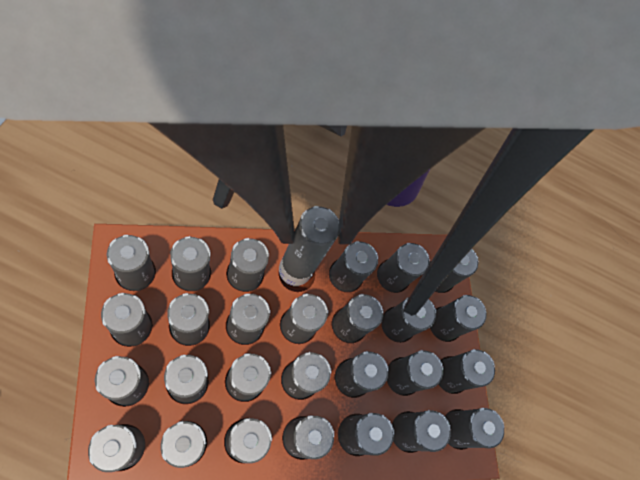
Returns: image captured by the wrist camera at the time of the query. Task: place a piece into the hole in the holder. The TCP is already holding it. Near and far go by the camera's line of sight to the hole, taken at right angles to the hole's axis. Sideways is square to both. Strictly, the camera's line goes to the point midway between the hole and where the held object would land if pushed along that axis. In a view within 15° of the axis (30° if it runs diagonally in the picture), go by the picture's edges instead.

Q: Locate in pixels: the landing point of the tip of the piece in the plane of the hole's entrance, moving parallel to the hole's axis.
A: (294, 271)

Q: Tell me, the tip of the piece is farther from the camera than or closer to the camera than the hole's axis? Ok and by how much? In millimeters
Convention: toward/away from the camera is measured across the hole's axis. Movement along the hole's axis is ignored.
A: 0.6 mm farther

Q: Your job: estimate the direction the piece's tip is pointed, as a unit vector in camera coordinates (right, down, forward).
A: [-0.22, 0.34, 0.91]

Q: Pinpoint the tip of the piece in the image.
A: (295, 269)

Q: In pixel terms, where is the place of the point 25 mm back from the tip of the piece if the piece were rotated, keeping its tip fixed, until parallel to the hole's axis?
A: (306, 250)

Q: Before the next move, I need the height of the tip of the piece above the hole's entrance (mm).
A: 2.6

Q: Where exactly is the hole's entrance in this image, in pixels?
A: (297, 274)
